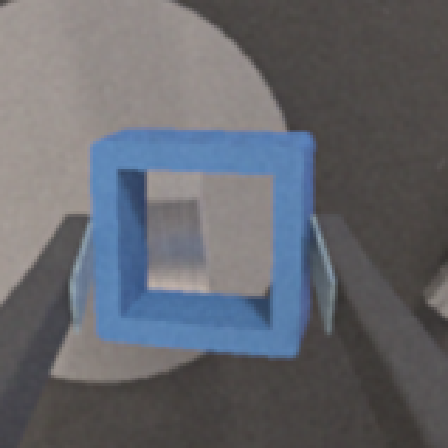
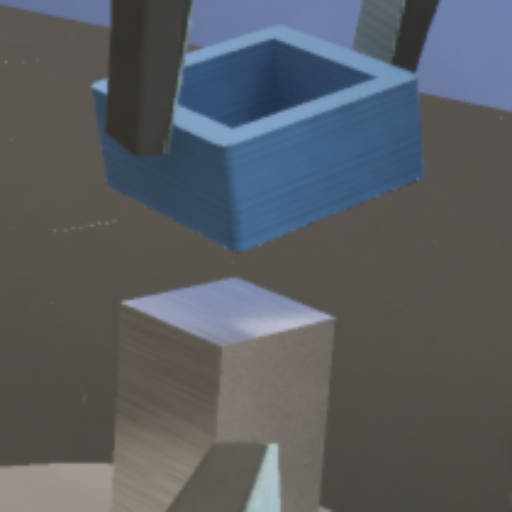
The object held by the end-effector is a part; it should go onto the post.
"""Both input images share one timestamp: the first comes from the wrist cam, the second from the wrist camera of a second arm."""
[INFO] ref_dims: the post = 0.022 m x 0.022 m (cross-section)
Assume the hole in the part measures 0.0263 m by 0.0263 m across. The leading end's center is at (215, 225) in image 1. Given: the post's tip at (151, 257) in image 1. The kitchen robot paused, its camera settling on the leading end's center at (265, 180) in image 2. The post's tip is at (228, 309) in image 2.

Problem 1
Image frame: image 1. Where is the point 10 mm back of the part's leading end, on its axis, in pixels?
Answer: (202, 240)
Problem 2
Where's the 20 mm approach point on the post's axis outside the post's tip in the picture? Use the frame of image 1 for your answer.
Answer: (144, 286)
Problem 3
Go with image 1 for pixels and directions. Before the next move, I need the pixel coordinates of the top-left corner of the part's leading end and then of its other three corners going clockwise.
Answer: (121, 127), (313, 132), (308, 322), (125, 308)
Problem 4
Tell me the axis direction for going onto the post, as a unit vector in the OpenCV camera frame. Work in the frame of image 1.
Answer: [0.00, -0.11, 0.99]
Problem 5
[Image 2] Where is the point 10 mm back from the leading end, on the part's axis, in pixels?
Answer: (258, 120)
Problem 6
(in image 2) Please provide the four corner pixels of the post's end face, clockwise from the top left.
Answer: (120, 302), (234, 277), (335, 317), (221, 346)
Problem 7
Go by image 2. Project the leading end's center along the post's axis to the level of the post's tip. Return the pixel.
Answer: (259, 278)
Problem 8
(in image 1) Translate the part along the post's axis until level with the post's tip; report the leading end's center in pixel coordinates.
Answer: (213, 208)
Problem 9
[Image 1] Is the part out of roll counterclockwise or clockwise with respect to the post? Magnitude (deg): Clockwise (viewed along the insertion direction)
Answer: Clockwise, 6.9°
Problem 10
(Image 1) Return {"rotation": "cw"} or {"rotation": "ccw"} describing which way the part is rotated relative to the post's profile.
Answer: {"rotation": "cw"}
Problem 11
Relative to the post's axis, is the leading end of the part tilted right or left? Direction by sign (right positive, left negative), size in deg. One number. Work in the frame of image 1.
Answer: 13.2
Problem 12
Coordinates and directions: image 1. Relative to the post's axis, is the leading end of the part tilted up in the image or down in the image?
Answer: Up
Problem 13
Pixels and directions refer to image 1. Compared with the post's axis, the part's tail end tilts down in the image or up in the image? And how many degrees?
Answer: Down, 1.5°
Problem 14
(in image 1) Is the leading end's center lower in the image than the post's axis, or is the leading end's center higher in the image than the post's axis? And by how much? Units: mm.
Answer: Higher, 10.4 mm
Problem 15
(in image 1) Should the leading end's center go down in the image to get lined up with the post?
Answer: Yes
